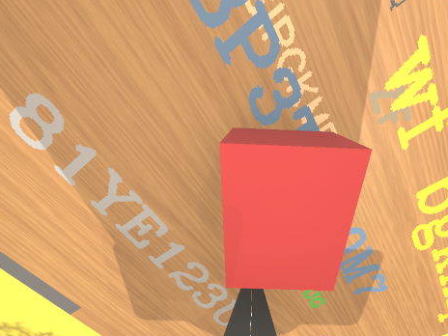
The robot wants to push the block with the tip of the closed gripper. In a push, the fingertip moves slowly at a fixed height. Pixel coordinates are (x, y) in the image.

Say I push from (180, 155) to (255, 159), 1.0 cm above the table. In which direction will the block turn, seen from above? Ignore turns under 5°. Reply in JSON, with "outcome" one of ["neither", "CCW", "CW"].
{"outcome": "CW"}
